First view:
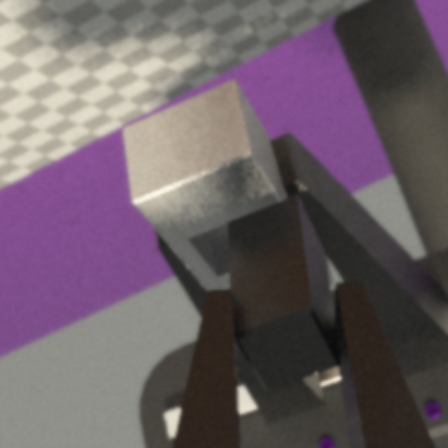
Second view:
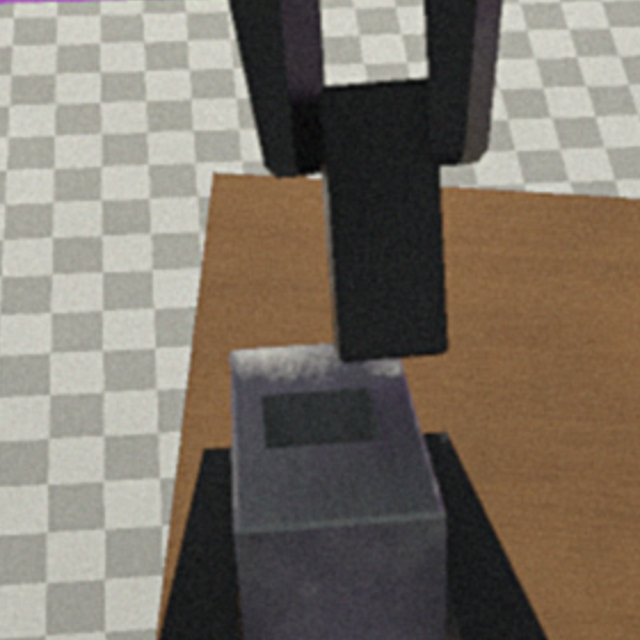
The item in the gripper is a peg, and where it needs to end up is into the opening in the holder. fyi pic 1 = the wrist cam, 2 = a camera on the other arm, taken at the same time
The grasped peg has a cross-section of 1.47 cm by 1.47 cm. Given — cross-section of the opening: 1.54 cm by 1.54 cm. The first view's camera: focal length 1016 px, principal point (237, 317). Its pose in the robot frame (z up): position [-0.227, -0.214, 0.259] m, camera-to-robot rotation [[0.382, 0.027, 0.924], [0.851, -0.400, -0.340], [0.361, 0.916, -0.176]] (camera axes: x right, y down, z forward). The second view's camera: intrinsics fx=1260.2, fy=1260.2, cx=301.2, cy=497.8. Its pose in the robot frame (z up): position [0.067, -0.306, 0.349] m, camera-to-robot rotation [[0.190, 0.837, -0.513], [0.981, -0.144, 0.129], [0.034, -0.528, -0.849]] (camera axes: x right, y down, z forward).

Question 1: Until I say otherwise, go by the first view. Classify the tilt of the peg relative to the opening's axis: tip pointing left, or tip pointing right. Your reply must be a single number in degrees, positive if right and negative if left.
5
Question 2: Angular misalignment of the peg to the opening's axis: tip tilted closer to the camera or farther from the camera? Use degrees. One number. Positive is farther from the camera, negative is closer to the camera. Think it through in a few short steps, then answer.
Tip at (276, 234)
30 mm back along its center line: (286, 332)
If it were straight, that would be at (305, 360)
The difference has a component of 25.0 px closer to the camera
At about 2.98 px/mm, that's 25.0 / 2.98 = 8.4 mm
Its tail end leans asin(8.4 / 30) = 16° that way, so its tip points farther from the camera
Answer: 16
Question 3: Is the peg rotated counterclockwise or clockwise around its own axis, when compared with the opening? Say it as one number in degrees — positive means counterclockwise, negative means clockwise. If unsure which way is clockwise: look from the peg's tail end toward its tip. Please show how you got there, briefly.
Across its tip, its midline runs from (246, 245) to (307, 222)
Matched to the opening, that would run from (246, 246) to (307, 222)
So it's rolled about 1° clockwise
Answer: -1
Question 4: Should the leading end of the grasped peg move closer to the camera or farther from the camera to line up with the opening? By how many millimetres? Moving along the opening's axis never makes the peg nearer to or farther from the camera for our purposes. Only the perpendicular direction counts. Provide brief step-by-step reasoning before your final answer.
The first view: tip at (276, 234), opening at (236, 245)
The second view: tip at (389, 352), opening at (319, 416)
Let g be the gap along the axis, d the offset away from the first view's camera, and s the offset to the right in the first view
s ≈ 8.5 mm
In the first view it looks -0.6 mm out along the axis: 0.78 g + 0.62 d - 0.02 s = -0.6
In the second view it looks 8.4 mm out along the axis: 0.88 g - 0.47 d - 0.1 s = 8.4
Solving: g = 6.1 mm, d = -8.3 mm
Answer: 8.3 mm farther
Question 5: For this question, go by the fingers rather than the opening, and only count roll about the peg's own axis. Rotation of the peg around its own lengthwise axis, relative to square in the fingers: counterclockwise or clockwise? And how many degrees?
21 degrees counterclockwise
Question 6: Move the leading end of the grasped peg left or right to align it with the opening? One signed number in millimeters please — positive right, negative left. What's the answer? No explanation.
-8.5
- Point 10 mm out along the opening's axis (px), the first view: (243, 283)
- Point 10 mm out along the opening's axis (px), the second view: (315, 350)
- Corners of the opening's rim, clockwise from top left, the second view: (261, 395), (369, 387), (381, 440), (265, 449)
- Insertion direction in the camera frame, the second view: [0.05, 0.84, 0.53]
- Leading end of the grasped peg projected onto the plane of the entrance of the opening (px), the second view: (389, 391)
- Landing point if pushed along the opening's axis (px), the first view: (271, 211)
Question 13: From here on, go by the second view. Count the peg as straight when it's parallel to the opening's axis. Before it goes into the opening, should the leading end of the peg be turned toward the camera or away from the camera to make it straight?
away
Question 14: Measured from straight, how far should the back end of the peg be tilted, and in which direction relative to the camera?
17°, toward the camera
